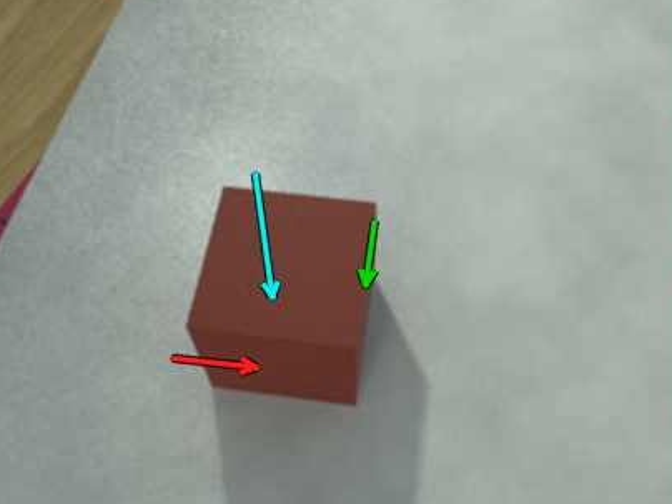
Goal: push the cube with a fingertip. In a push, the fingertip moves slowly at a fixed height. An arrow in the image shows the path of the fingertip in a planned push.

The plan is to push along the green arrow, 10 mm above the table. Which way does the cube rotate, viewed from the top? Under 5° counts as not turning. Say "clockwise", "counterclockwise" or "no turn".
clockwise
